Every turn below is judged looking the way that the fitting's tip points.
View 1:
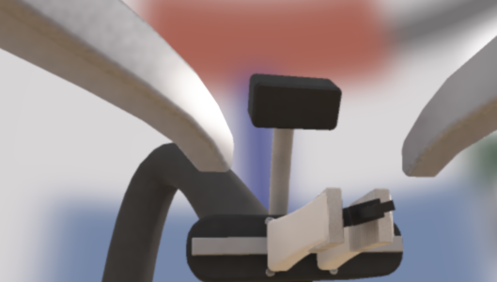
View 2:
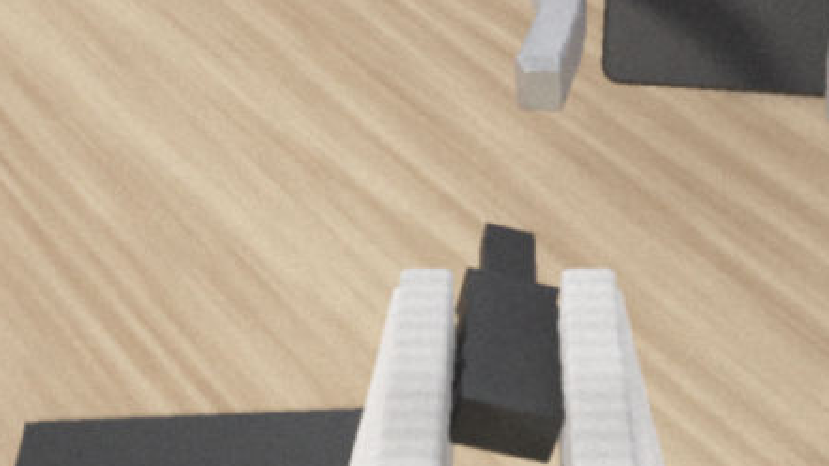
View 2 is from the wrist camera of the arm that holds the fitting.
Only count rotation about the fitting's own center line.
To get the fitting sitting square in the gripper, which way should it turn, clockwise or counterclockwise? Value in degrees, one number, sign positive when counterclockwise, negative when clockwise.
15
